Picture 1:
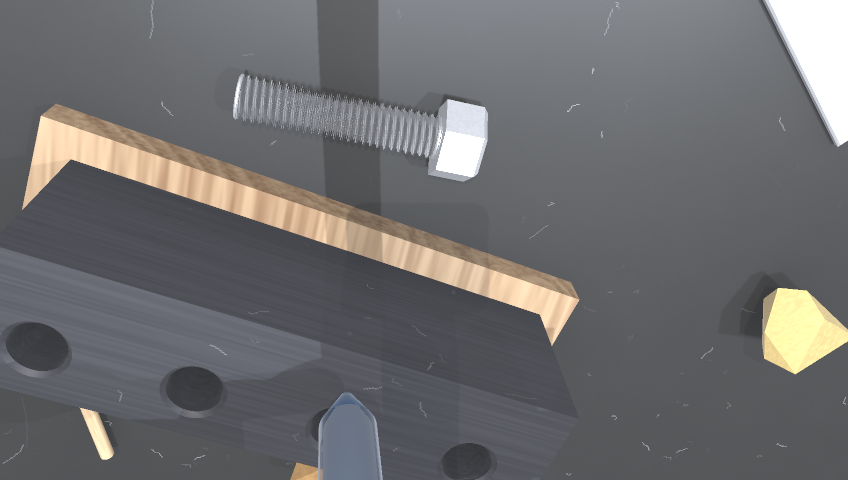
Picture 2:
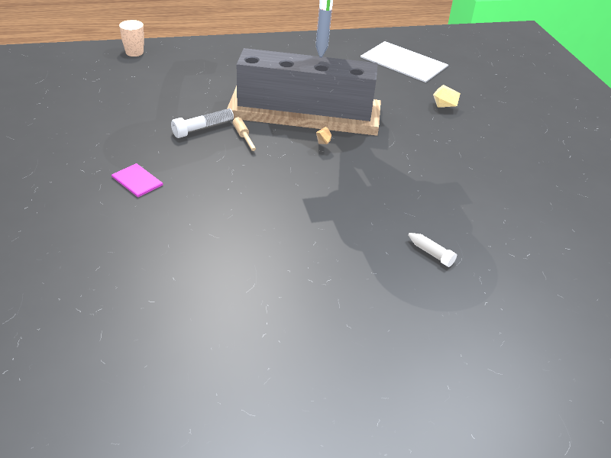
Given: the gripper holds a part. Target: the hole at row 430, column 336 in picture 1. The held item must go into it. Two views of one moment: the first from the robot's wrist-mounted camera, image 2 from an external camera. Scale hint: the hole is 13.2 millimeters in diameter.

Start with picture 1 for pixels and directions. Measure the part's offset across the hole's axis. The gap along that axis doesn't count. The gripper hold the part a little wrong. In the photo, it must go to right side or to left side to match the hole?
Left side

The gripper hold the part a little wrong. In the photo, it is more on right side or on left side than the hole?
Right side

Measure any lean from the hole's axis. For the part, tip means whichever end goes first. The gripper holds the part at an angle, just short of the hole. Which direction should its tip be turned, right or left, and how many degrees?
Right, 3 degrees

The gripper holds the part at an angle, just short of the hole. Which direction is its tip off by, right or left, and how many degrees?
Left, 3 degrees

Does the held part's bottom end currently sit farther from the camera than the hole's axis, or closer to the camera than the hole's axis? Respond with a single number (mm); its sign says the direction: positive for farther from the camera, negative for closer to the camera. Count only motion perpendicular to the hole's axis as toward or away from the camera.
-13.8

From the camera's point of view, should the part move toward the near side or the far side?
Toward the far side.

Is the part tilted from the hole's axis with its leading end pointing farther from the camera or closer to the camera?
farther

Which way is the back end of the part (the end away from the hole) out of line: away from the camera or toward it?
Toward it
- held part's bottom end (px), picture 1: (346, 398)
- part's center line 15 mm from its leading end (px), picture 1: (348, 439)
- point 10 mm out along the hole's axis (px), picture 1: (335, 460)
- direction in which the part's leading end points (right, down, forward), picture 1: [-0.12, -0.38, 0.92]
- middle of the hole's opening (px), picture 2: (321, 67)
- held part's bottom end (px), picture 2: (320, 56)
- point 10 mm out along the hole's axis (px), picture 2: (322, 58)
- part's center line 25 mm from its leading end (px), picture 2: (323, 32)
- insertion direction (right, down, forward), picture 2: [-0.06, 0.75, 0.66]
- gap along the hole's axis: 4.5 mm
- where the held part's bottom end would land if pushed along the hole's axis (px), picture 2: (320, 60)
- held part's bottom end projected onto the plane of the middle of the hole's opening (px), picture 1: (346, 385)

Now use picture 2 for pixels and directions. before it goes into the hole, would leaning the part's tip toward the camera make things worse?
yes
